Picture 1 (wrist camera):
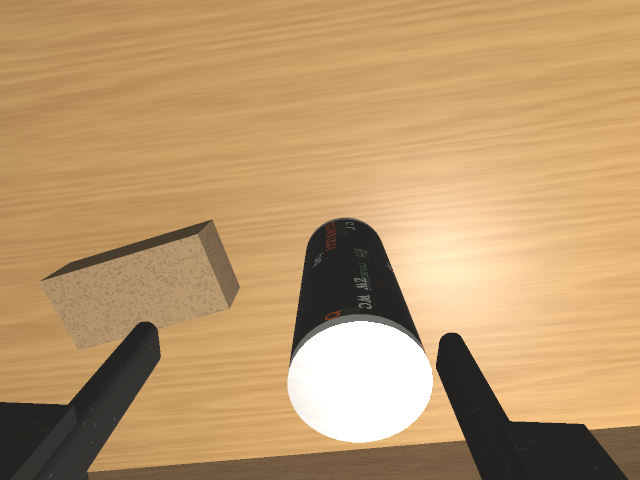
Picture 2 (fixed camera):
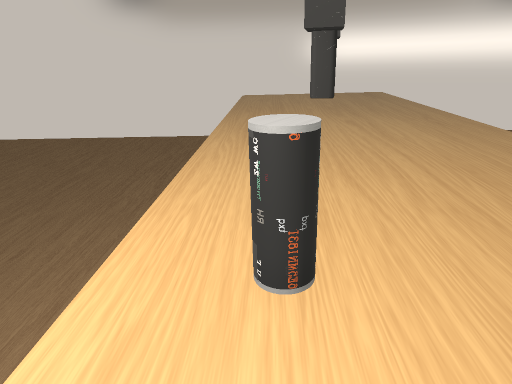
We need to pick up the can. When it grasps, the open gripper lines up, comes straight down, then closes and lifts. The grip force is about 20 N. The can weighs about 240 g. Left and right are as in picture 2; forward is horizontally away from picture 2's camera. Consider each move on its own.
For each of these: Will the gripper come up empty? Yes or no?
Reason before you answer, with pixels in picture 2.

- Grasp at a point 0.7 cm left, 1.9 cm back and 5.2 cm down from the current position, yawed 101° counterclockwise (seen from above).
Open fingertips: (260, 166) and (371, 164)
Their height above the table: 10.0 cm
Way in: a finger hits the can at (250, 123).
Answer: Yes

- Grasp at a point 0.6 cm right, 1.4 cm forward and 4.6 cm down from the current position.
Open fingertips: (324, 160) and (326, 135)
Their height above the table: 10.6 cm
Way in: a finger hits the can at (316, 122).
Answer: Yes

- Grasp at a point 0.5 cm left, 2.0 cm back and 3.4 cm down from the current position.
Open fingertips: (317, 157) and (321, 130)
Their height above the table: 11.8 cm
Way in: clear.
The fingers overlap it by 1.6 cm from their tips.
They meet a corner or a slope.
That's too steep for friction to hold.
Answer: Yes

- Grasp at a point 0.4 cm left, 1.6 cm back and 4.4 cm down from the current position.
Open fingertips: (317, 171) and (321, 141)
Their height above the table: 10.7 cm
Way in: clear.
The fingers overlap it by 2.7 cm from their tips.
They meet a corner or a slope.
That's too steep for friction to hold.
Answer: Yes

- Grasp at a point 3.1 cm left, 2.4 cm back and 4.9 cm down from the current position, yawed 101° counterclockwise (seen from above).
Open fingertips: (228, 166) and (342, 163)
Their height above the table: 10.2 cm
Way in: clear.
The fingers overlap it by 3.2 cm from their tips.
Width at the pads: 5.1 cm
Once gripped, the pads press on it about 10° from head-on.
Weight: about 240 g
Center of mass: (284, 204), 0.8 cm horizontally from the middle of where it's gripped
The pads can hold that.
Answer: No

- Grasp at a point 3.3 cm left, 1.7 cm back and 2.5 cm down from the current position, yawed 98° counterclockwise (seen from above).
Open fingertips: (224, 131) and (339, 128)
Their height above the table: 12.7 cm
Way in: clear.
The fingers overlap it by 0.7 cm from their tips.
Width at the pads: 5.2 cm
Once gripped, the pads press on it head-on.
Weight: about 240 g
Center of mass: (284, 204), 0.1 cm horizontally from the middle of where it's gripped
The pads can hold that.
Answer: No
